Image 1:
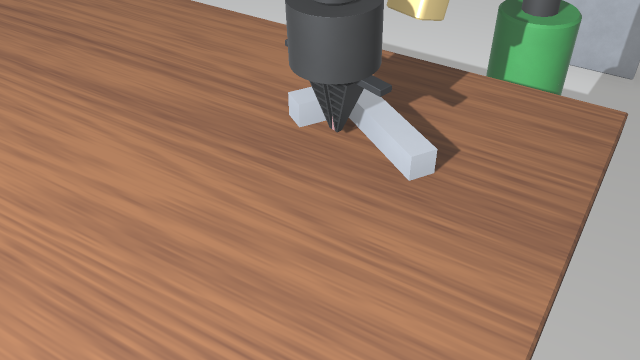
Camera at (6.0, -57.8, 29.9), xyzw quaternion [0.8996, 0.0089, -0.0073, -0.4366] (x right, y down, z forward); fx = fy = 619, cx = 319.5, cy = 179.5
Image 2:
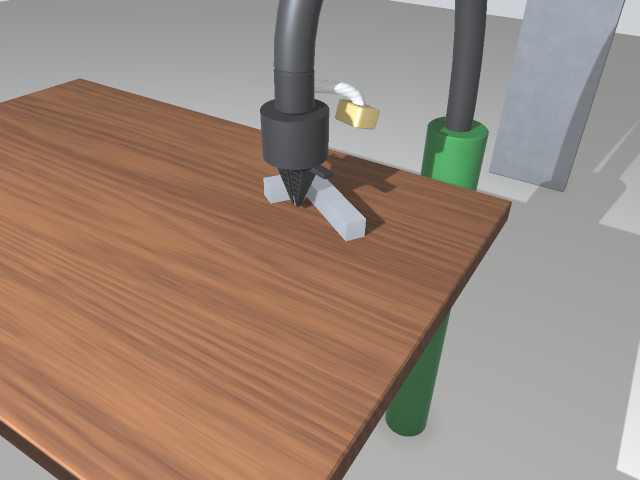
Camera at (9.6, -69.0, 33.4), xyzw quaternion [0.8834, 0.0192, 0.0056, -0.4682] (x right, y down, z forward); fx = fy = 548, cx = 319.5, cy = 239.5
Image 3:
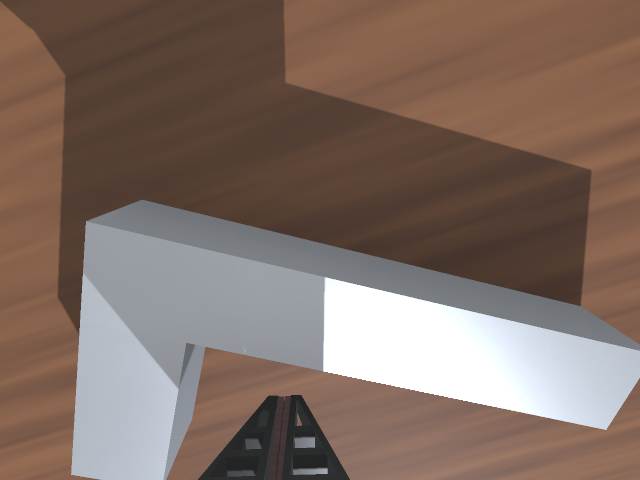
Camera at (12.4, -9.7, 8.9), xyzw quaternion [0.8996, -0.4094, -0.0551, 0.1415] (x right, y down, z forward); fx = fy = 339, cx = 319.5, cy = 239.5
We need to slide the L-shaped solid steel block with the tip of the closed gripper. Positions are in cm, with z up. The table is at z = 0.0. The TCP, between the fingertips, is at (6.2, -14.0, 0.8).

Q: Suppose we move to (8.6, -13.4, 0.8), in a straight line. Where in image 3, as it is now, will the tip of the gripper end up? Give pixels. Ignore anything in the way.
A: (324, 337)

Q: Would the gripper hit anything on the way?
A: Yes.
